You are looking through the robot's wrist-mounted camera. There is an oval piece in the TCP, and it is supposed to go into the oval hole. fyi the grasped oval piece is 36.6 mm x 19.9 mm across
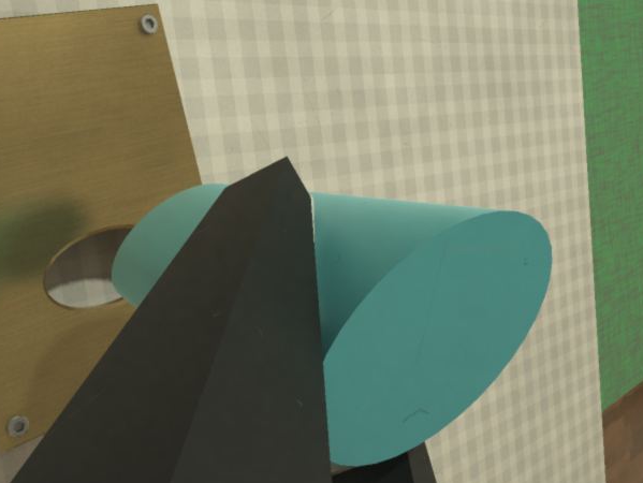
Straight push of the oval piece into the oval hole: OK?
Not yet. Swing the oval piece's back end 6.3 degrees toward the top of the picture and 12.7 degrees further from the camera, pivoting on its tip. Twist it 22.2 degrees clockwise, as seen from its back end. Shift the oval piece 7 mm toward the bottom of the picture and 3 mm further from the camera. Then slide it straight in.

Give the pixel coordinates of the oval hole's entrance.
(110,267)

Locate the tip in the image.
(181,241)

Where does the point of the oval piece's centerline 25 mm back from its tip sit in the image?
(218,255)

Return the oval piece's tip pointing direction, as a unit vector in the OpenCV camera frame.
[-0.44, -0.14, 0.89]

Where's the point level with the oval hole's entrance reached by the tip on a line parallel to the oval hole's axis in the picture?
(102,240)
